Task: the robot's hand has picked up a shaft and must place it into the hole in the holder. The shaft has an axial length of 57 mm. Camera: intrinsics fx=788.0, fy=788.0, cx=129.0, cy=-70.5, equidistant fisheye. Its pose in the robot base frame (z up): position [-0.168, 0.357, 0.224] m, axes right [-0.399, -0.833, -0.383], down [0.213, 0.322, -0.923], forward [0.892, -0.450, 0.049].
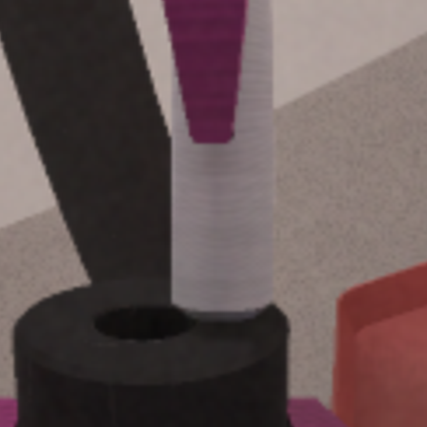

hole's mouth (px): (144, 320)
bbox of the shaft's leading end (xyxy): [183, 302, 259, 320]
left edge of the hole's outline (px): (93, 320)
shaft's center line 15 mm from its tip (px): (222, 222)
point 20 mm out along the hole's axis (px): (141, 204)
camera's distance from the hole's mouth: 13.4 cm
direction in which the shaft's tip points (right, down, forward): [-0.01, 0.97, -0.22]
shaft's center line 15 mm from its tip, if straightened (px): (220, 224)
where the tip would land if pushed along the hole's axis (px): (221, 319)
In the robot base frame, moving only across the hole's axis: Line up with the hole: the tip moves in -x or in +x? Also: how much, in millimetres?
6 mm +x
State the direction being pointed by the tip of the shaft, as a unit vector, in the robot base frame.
[0.01, 0.42, -0.91]
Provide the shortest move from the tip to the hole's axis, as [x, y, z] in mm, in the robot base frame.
[6.4, 9.9, 4.3]
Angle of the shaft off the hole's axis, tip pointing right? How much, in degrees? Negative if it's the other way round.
-2
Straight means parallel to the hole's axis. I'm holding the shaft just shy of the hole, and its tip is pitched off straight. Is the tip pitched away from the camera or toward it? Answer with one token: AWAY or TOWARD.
TOWARD
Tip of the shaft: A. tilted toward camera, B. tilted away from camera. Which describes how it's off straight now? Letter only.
A
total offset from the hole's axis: 13 mm
